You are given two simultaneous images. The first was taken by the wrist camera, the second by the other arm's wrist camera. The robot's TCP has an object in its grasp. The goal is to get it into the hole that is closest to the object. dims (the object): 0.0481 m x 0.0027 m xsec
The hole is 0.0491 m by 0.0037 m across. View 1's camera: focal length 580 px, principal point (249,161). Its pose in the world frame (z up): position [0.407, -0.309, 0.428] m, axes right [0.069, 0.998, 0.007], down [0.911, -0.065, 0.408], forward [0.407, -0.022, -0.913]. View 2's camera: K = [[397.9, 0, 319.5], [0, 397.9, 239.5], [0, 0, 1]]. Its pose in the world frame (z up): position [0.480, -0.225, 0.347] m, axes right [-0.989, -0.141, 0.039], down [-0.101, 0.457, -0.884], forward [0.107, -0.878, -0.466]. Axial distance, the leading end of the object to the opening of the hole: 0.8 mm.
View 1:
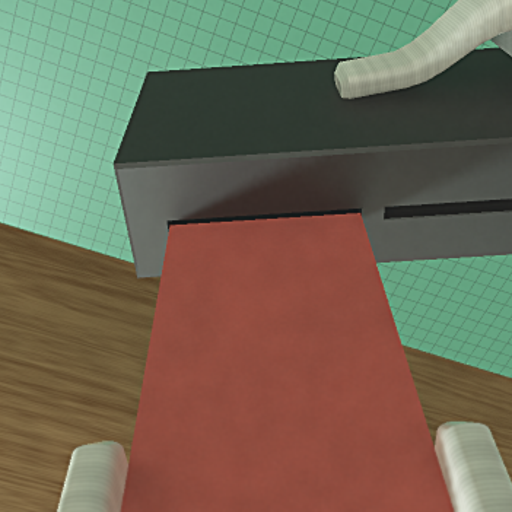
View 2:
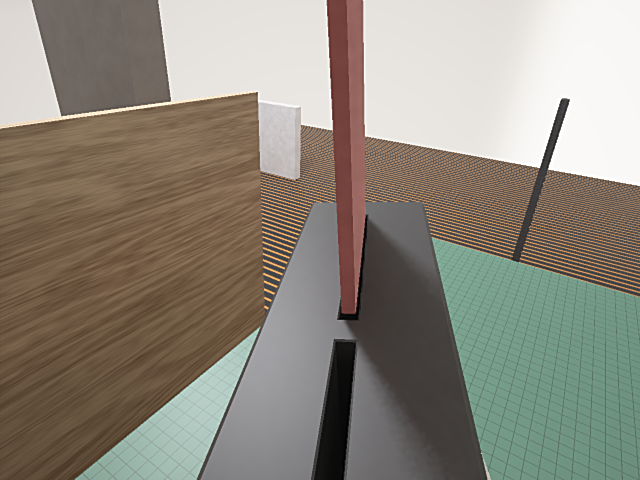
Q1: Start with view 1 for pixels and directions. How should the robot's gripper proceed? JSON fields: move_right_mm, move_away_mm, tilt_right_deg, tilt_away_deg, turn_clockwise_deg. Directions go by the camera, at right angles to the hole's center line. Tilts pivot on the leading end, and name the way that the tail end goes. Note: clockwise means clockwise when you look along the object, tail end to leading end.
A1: {"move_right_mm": 0.0, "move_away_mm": 0.0, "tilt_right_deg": 0, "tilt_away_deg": 0, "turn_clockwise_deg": 0}
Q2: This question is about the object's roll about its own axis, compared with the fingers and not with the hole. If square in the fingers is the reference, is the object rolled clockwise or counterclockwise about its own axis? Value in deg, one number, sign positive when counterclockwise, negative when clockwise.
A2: 0
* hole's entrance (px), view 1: (265,221)
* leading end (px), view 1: (265,223)
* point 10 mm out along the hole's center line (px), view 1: (266,245)
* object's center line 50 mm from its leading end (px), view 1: (276,388)
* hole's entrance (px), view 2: (356,255)
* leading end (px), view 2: (356,252)
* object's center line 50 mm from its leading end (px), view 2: (350,18)
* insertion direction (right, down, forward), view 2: [0.06, 0.89, 0.45]
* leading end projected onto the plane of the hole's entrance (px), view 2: (356,255)
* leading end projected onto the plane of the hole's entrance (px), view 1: (265,221)
